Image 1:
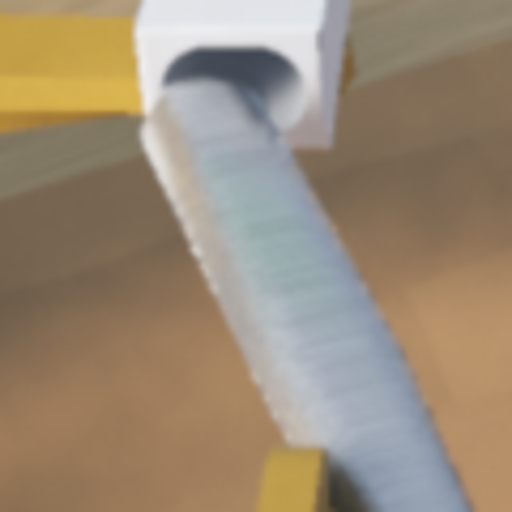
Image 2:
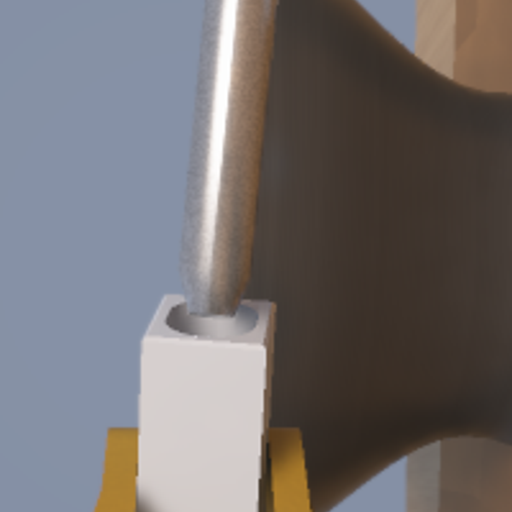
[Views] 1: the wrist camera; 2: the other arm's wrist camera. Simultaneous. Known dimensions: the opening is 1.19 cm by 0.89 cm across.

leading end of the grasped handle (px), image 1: (192, 101)
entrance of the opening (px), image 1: (233, 91)
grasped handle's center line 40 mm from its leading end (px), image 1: (342, 388)
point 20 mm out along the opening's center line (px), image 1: (203, 228)
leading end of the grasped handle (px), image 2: (211, 316)
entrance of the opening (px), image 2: (212, 318)
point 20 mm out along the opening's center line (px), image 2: (221, 115)
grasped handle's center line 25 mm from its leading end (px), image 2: (235, 60)
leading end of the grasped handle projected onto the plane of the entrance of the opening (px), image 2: (210, 328)
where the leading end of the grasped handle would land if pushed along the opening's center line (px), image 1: (194, 93)
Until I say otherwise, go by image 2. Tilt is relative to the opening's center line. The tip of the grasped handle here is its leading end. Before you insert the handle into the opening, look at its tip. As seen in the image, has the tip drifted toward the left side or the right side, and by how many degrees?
The left side, 3 degrees
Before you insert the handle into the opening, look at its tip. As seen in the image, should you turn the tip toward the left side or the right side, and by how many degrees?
The right side, 3 degrees
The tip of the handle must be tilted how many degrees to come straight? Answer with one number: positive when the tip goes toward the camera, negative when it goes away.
-21°
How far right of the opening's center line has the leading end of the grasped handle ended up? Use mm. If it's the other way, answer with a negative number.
-0.1
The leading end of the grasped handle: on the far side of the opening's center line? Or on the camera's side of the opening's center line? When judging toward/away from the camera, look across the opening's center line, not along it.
camera's side
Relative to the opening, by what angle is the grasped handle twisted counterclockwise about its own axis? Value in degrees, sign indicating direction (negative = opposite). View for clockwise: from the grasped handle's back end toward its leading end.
0
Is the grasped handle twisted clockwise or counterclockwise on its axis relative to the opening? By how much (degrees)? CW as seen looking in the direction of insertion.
0 deg
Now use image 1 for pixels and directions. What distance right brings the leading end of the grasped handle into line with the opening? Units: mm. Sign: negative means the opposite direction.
+3.1
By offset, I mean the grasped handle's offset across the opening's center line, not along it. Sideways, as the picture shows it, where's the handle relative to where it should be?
Too far left
